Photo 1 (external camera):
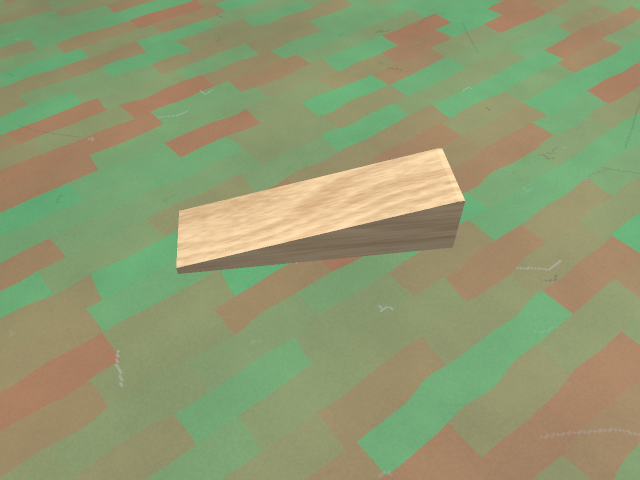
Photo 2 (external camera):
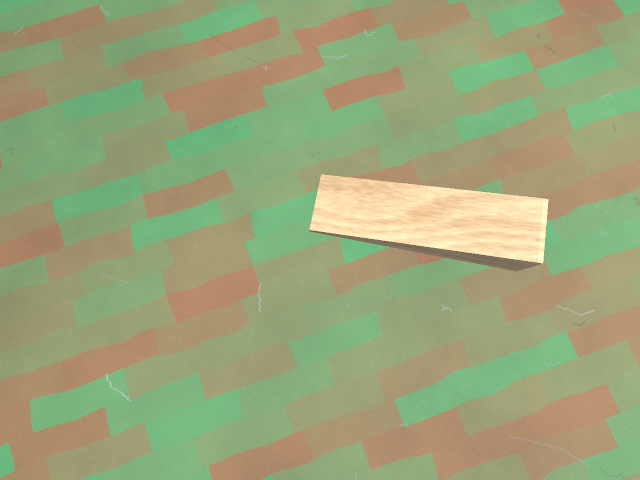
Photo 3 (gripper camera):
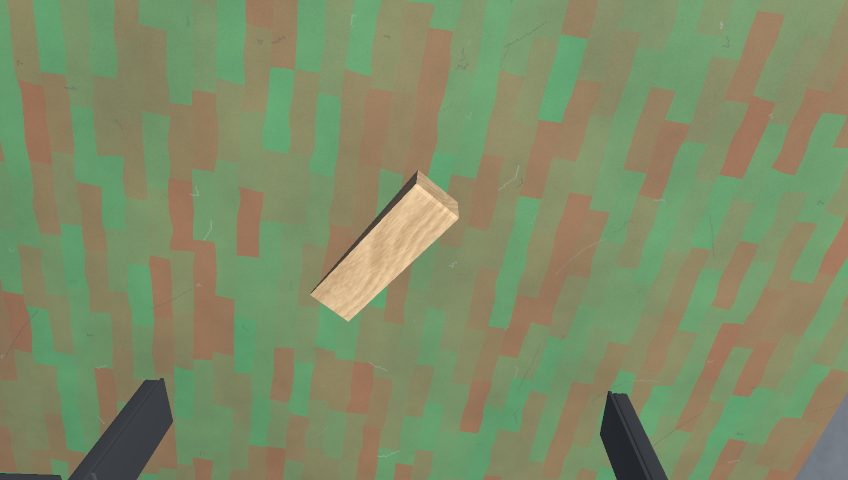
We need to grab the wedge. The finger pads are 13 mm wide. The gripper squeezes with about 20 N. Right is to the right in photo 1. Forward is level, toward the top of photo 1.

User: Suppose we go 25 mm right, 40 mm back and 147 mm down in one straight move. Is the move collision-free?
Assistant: No
